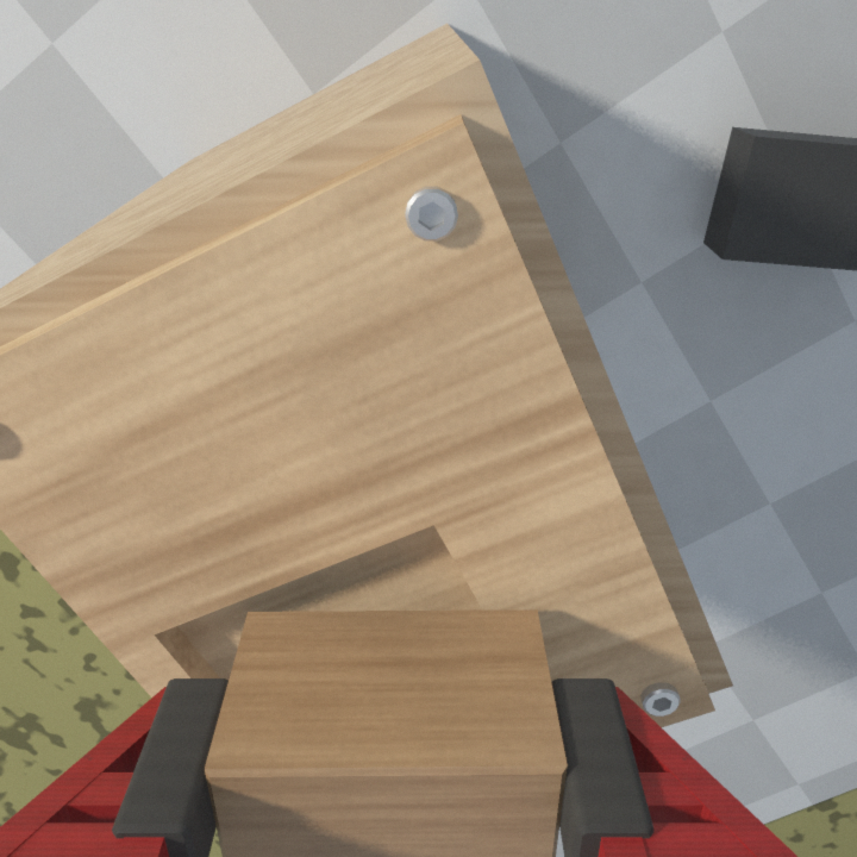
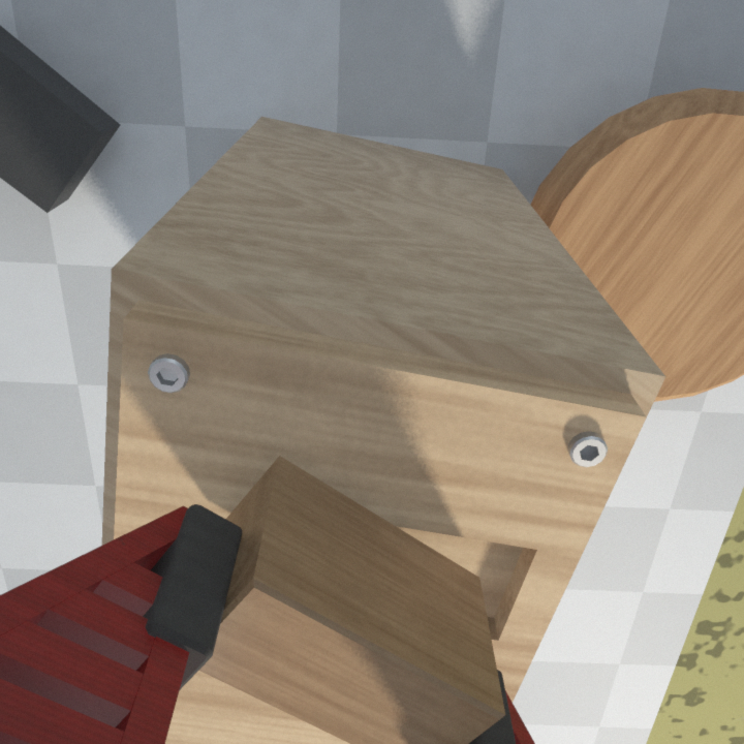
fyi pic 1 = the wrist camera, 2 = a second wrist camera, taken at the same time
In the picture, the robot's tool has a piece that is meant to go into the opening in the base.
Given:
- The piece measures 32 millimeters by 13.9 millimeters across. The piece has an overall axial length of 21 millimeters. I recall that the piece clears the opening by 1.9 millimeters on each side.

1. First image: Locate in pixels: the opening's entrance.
(326, 636)
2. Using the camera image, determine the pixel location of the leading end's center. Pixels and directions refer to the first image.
(394, 653)
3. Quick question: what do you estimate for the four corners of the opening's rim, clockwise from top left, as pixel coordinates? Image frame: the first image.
(154, 635), (433, 525), (499, 638), (236, 731)
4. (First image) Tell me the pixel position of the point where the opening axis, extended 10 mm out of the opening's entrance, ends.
(316, 704)
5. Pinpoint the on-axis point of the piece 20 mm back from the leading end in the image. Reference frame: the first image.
(388, 811)
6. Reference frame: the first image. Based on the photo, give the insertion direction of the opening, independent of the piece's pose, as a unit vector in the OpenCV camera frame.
[0.00, -0.48, 0.88]
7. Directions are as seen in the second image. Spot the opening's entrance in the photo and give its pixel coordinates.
(391, 577)
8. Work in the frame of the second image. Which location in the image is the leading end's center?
(352, 550)
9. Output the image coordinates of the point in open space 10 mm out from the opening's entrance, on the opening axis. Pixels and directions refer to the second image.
(393, 636)
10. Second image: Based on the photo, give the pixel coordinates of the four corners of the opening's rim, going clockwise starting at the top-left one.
(270, 505), (537, 549), (498, 640), (252, 603)
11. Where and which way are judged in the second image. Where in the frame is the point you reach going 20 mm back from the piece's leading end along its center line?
(346, 682)
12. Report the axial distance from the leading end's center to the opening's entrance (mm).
1.2 mm
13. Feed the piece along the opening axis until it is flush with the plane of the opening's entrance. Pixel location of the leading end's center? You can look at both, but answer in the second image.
(352, 543)
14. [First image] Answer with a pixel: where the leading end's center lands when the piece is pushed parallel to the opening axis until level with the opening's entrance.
(394, 646)
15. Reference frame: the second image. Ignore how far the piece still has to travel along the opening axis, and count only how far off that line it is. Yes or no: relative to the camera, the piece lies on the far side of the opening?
No
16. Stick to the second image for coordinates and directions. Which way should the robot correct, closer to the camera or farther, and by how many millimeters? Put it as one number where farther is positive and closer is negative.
+5.9 mm
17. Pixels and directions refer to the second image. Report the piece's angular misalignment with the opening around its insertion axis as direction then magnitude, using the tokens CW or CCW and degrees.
CW 26
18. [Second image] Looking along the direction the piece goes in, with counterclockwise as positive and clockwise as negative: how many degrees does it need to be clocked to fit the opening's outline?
26°
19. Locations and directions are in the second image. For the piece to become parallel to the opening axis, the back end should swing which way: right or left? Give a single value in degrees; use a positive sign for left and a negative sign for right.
0
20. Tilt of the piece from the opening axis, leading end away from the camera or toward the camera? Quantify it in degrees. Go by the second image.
Away, 1°
